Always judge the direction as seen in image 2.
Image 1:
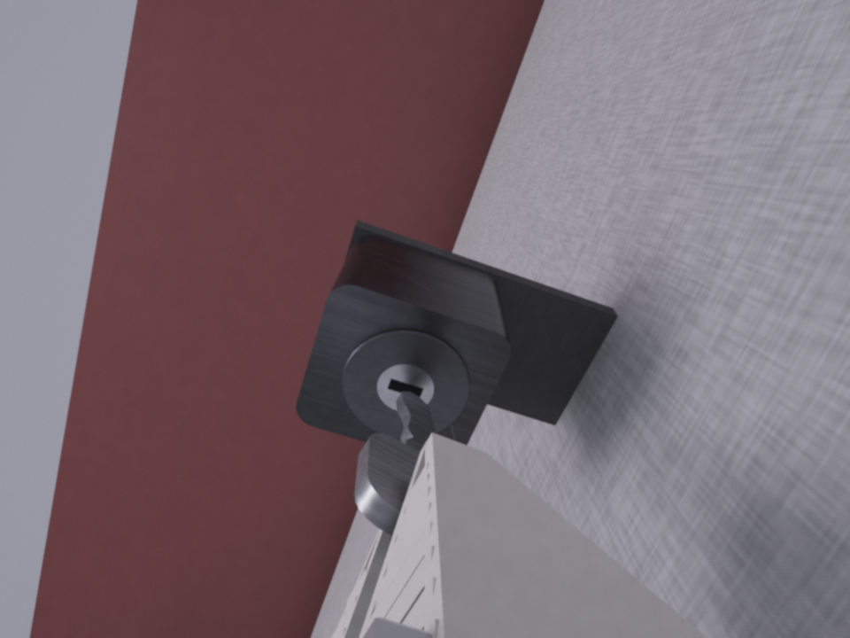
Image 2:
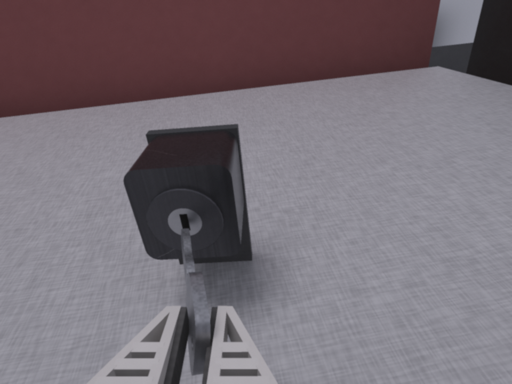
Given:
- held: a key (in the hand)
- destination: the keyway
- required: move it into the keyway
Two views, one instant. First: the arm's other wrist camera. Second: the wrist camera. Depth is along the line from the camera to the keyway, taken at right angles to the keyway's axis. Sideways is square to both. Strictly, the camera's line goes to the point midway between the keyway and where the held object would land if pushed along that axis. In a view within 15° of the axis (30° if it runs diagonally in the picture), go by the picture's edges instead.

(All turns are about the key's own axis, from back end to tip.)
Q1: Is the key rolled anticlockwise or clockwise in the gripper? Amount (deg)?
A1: Clockwise, 8°
